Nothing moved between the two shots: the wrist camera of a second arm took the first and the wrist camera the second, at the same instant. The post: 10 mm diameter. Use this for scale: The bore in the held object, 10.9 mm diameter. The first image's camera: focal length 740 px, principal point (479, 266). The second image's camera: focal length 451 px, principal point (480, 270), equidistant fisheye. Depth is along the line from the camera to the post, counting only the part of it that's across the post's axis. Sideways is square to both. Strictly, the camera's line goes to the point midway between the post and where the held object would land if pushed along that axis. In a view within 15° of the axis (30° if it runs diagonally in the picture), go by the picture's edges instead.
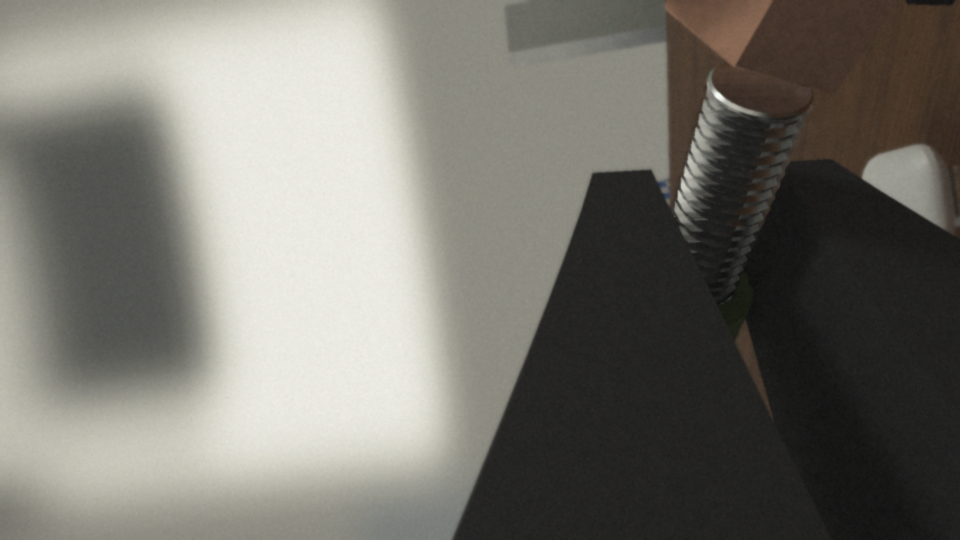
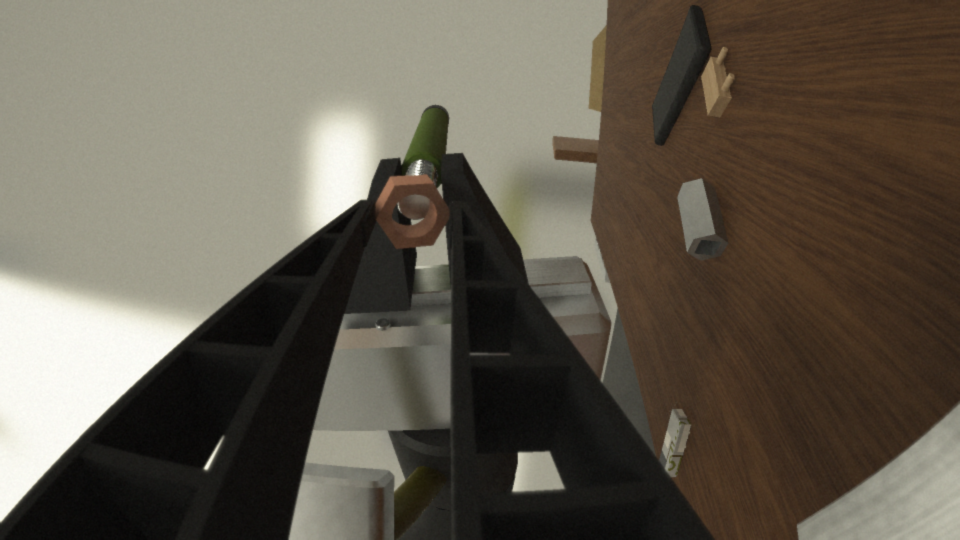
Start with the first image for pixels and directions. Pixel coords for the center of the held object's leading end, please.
(757, 36)
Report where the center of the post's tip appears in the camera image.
(761, 84)
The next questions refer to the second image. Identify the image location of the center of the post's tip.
(415, 203)
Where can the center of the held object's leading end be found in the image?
(408, 205)
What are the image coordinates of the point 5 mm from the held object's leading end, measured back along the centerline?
(412, 211)
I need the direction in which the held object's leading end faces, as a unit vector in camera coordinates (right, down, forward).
[-0.30, -0.44, 0.85]
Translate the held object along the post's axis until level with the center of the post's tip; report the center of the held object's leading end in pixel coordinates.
(410, 199)
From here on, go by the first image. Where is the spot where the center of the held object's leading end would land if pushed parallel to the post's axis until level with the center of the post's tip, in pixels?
(743, 77)
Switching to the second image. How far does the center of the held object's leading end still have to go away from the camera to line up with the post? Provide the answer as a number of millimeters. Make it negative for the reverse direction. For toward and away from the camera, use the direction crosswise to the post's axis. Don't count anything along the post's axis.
1
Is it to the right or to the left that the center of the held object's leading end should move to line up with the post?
Right
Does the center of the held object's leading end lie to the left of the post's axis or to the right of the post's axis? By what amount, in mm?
Left, 2 mm
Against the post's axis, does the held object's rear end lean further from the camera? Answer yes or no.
No
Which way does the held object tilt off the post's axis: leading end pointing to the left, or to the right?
Left
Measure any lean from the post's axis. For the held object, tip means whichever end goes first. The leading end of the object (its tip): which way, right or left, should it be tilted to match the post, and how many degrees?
Right, 13.7°
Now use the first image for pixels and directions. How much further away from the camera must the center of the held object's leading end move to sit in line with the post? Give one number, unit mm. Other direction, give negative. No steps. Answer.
-1
